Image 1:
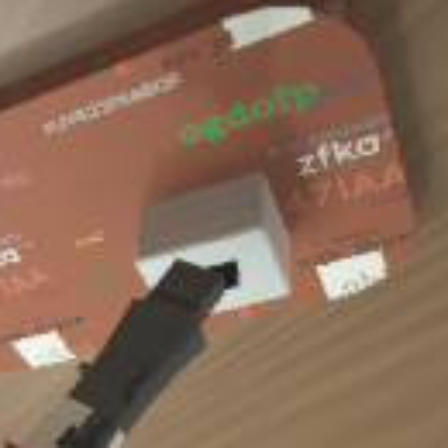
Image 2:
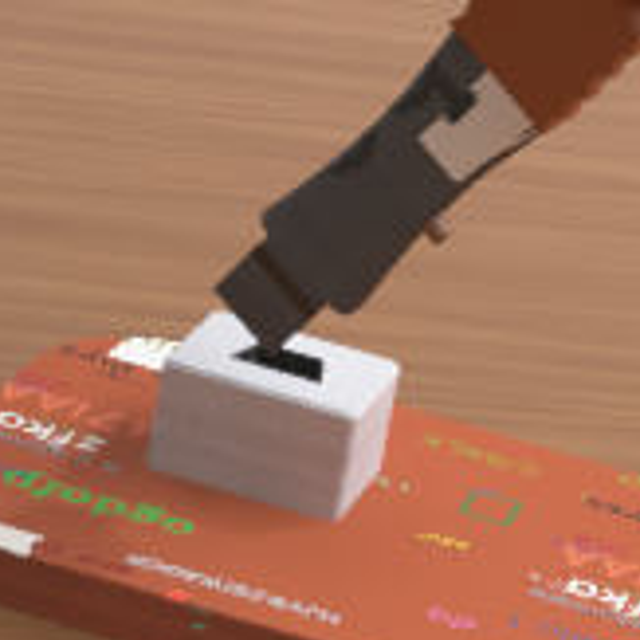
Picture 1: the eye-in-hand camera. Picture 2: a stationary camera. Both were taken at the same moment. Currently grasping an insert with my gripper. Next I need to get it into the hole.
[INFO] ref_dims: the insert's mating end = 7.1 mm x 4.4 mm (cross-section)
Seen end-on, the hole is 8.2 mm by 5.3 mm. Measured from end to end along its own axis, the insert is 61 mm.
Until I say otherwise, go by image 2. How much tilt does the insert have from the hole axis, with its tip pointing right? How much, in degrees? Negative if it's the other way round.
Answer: -31
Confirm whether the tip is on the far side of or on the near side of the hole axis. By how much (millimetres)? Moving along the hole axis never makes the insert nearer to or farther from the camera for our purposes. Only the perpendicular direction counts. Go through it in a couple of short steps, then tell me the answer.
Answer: Image 2: tip at [252, 316], hole at [283, 360]
Image 1: tip at [204, 277], hole at [213, 279]
Let g be the gap along the axis, d the offset away from image 2's camera, and s the offset to the right in image 2
s ≈ -3.1 mm
In image 2 it looks 3.0 mm out along the axis: 0.93 g + 0.37 d = 3.0
In image 1 it looks -1.0 mm across the axis (right is positive): 0.54 d - 0.84 s = -1.0
Solving: g = 5.9 mm, d = -6.7 mm
=> near side, 6.7 mm
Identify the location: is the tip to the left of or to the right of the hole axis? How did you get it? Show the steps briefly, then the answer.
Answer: Tip at [252, 316], hole at [283, 360]
Gap along the axis ≈ 5.9 mm
Pushed straight in, it lands at [241, 383]
Its miss has a component of 38.1 px left
Scale that way ≈ 12.22 px/mm
Offset = 38.1 / 12.22 = 3.1 mm
=> left
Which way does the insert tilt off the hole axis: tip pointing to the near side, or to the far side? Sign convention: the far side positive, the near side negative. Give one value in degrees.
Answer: 14
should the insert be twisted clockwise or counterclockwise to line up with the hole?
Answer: counterclockwise
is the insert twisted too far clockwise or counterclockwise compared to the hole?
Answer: clockwise
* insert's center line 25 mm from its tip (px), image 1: [83, 431]
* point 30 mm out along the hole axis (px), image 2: [346, 12]
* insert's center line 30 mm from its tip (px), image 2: [499, 81]
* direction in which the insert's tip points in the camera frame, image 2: [-0.68, 0.51, 0.52]
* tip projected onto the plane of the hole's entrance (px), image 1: [205, 241]
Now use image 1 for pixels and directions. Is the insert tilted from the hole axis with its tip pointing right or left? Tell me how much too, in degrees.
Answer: right, 33°
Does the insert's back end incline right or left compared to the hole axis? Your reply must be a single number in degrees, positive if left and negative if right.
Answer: 33
